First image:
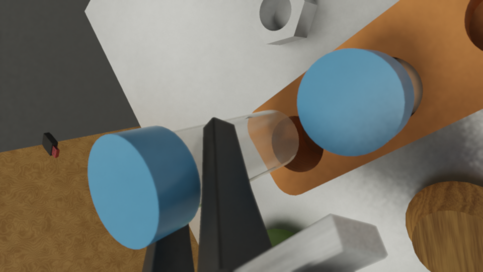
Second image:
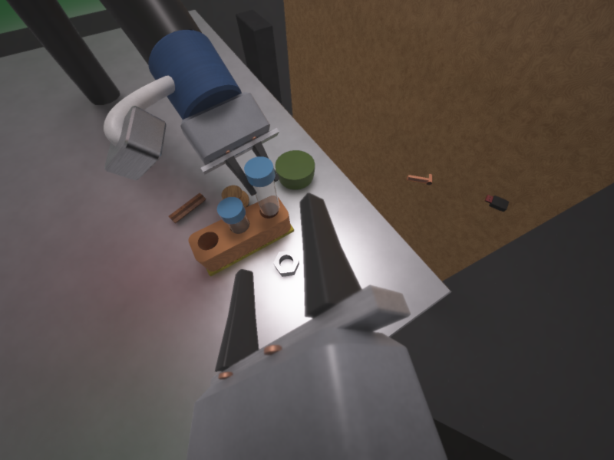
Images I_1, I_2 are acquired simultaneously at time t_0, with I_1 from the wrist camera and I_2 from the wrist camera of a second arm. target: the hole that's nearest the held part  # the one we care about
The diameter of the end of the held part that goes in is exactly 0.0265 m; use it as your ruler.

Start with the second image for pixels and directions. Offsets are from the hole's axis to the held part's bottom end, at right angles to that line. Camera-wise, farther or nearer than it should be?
Nearer
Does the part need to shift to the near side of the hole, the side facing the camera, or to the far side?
far
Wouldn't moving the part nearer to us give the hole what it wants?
No
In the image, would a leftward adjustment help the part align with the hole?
Yes
